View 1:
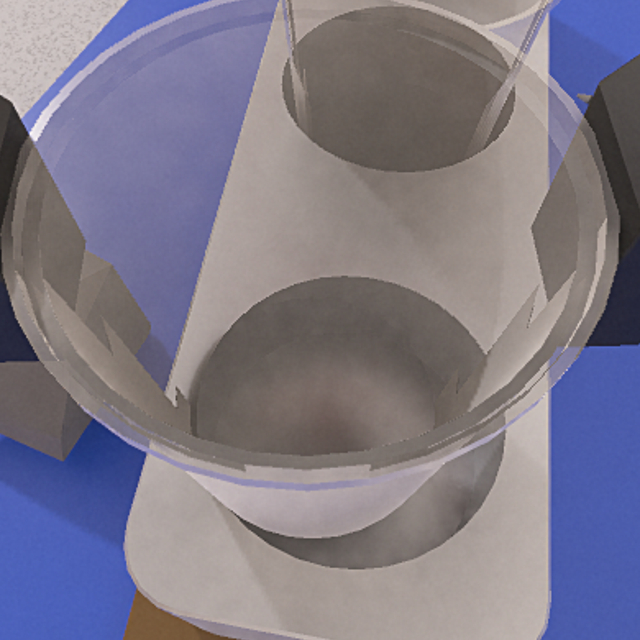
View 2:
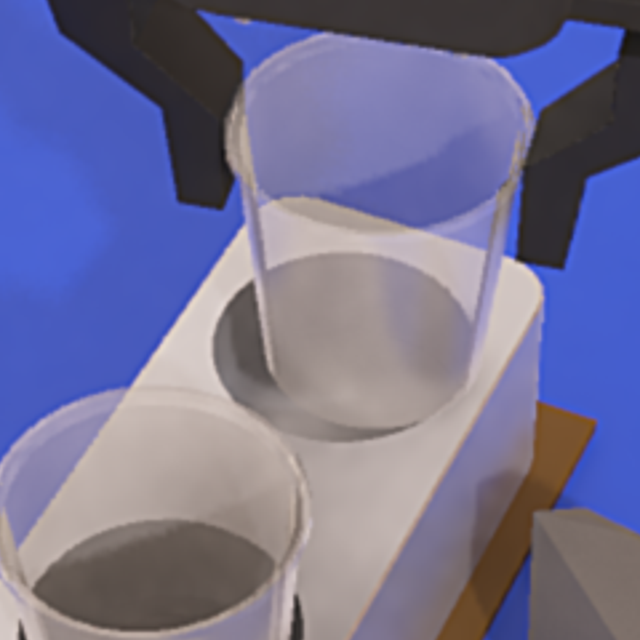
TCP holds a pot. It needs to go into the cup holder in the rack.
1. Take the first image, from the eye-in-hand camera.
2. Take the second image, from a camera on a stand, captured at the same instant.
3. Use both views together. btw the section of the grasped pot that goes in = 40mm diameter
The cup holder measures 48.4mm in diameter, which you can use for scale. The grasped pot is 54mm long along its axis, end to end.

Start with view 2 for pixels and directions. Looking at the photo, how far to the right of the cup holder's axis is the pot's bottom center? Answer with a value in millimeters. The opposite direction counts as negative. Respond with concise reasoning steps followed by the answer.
Bottom at [374, 347], cup holder at [342, 343]
Gap along the axis ≈ 0.5 mm
Pushed straight in, it lands at [374, 349]
Its miss has a component of 31.8 px to the right
Scale that way ≈ 5.43 px/mm
Offset = 31.8 / 5.43 = 5.9 mm
=> +5.9
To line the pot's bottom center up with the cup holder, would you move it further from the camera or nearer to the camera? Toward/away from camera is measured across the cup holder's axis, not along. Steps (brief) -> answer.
View 2: bottom at [374, 347], cup holder at [342, 343]
View 1: bottom at [311, 406], cup holder at [350, 406]
Let g be the gap along the axis, d the offset away from view 2's camera, and s the offset to the right in view 2
s ≈ 5.8 mm
In view 2 it looks -0.7 mm out along the axis: 0.69 g + 0.73 d - 0.01 s = -0.7
In view 1 it looks -1.0 mm out along the axis: 0.36 g - 0.84 d - 0.41 s = -1.0
Solving: g = 0.6 mm, d = -1.4 mm
=> further
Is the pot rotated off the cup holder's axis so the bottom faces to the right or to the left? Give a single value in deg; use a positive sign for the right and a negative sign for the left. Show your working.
Bottom at [374, 347]
50 mm back along its center line: [379, 145]
If it were straight, that would be at [373, 145]
The difference has a component of 5.3 px to the right
At about 5.92 px/mm, that's 5.3 / 5.92 = 0.9 mm
Its rear end leans asin(0.9 / 50) = 1° that way, so its bottom points to the left
=> -1
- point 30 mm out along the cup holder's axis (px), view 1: [364, 315]
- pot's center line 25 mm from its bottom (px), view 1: [309, 334]
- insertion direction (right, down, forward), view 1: [0.01, 0.48, 0.88]
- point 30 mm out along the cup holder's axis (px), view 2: [340, 226]
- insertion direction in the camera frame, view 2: [0.05, 0.66, 0.75]
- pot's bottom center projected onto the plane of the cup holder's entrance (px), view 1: [311, 407]
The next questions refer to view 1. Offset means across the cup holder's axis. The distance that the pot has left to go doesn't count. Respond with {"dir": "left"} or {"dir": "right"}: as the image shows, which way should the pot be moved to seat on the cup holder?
{"dir": "right"}
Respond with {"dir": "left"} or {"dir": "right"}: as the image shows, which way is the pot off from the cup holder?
{"dir": "left"}
